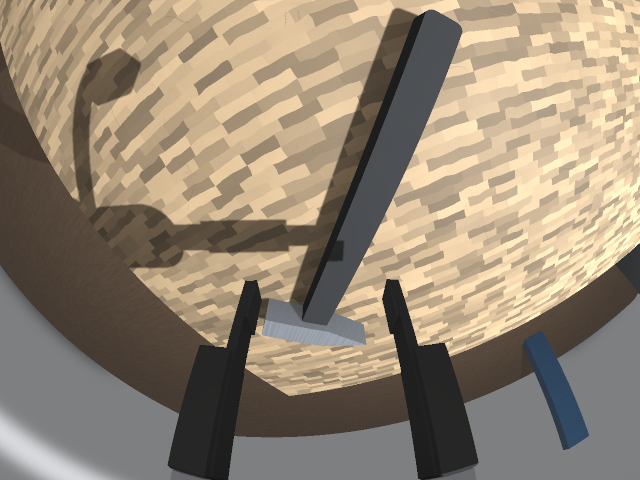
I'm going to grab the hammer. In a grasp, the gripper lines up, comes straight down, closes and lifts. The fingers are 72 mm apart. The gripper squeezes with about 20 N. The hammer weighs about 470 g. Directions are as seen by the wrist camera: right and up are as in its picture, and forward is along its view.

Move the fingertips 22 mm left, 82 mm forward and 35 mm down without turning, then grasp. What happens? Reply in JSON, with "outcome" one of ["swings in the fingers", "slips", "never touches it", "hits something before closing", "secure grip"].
{"outcome": "secure grip"}
